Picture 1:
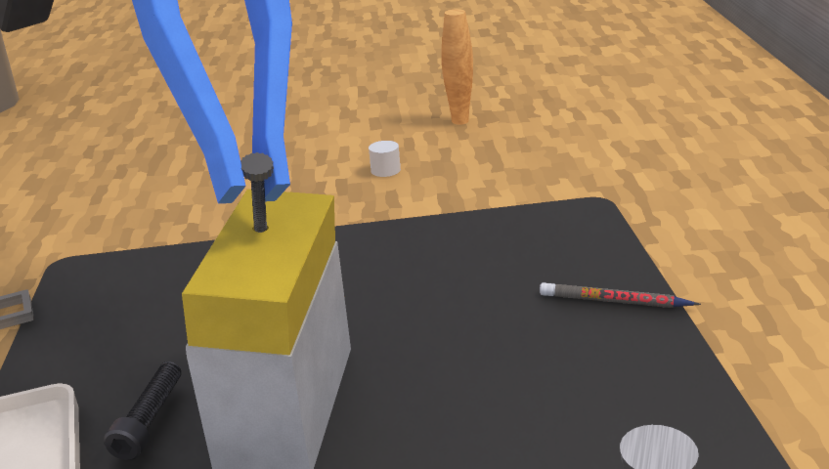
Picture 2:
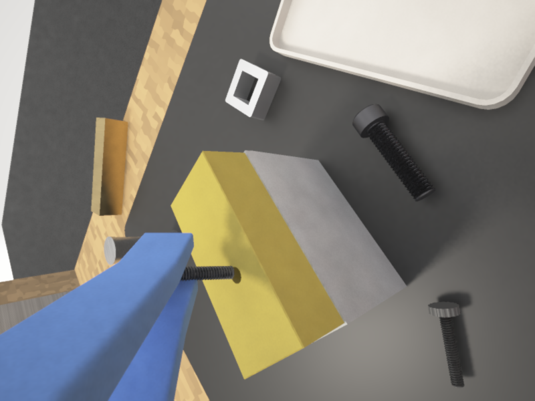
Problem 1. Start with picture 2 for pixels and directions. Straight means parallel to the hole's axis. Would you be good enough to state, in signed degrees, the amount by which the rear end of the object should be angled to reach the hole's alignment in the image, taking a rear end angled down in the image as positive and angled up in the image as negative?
+13°

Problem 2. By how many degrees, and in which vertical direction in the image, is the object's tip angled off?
13° down

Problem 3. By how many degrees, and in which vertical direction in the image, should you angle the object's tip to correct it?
13° up

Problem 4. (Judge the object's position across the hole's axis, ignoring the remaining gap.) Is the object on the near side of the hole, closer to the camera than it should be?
No

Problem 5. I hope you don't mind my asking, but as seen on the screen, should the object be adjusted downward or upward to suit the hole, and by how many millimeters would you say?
Downward, 1.7 mm

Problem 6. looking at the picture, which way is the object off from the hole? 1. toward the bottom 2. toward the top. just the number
2

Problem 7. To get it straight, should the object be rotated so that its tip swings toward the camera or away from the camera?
Away from the camera

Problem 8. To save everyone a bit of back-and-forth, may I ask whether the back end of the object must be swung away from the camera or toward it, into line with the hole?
Toward
